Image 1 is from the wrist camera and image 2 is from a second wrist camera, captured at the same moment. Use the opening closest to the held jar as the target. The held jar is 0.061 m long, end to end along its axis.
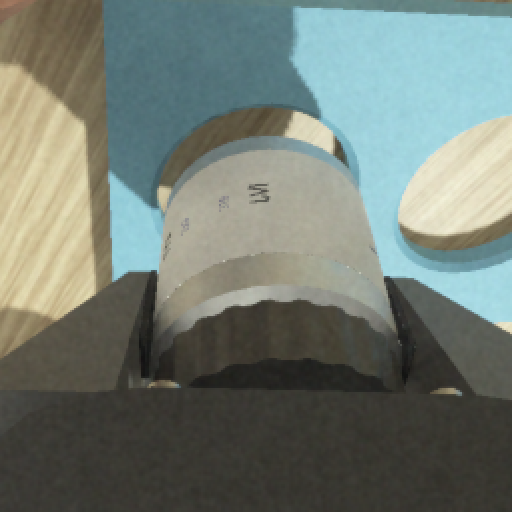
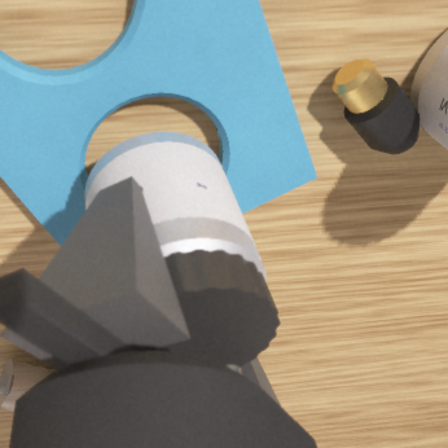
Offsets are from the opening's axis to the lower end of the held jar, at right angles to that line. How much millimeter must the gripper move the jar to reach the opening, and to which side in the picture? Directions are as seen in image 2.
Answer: 3 mm to the right

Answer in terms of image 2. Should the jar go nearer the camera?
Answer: Yes

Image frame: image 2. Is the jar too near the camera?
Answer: No

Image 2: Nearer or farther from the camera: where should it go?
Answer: nearer

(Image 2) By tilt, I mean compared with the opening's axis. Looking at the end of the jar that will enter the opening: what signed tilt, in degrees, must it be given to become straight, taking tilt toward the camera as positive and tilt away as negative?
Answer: -7.4°

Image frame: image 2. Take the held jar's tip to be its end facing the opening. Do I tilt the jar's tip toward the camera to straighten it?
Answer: No.
